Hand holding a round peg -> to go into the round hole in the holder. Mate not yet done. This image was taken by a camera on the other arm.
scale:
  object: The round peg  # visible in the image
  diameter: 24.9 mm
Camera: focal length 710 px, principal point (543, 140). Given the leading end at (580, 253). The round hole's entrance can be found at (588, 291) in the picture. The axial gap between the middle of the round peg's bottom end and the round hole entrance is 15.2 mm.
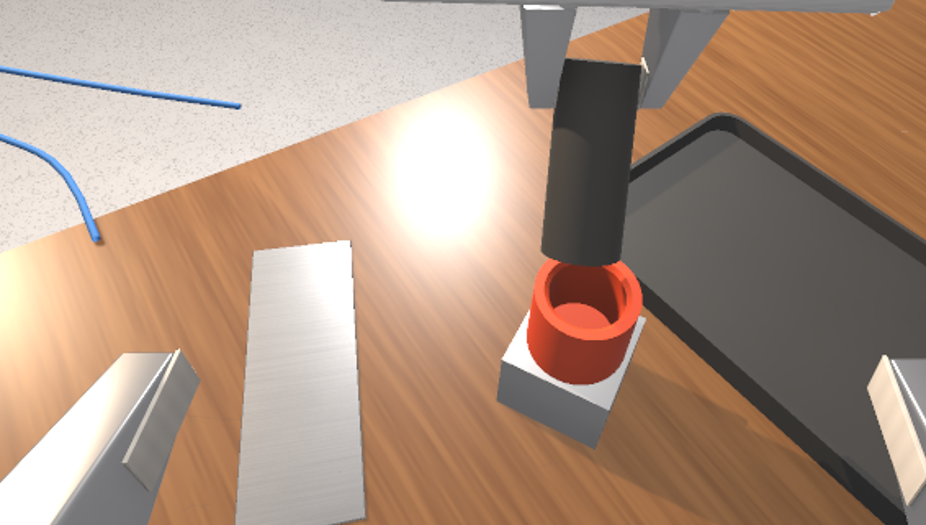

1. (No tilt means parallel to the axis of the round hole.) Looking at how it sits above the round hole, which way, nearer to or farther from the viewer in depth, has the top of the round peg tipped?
Away from the viewer

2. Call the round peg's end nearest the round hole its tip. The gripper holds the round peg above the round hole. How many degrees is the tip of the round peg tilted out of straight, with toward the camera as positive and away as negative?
+34.0°

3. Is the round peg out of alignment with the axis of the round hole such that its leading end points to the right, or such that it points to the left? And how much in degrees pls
right, 7.4°

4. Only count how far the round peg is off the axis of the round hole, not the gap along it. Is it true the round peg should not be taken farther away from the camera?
Yes

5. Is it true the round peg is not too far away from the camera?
No
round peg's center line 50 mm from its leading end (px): (596, 92)
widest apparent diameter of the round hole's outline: 80 px
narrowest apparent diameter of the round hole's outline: 65 px
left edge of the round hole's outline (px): (550, 281)
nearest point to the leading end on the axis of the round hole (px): (595, 263)
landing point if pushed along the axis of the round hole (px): (574, 282)
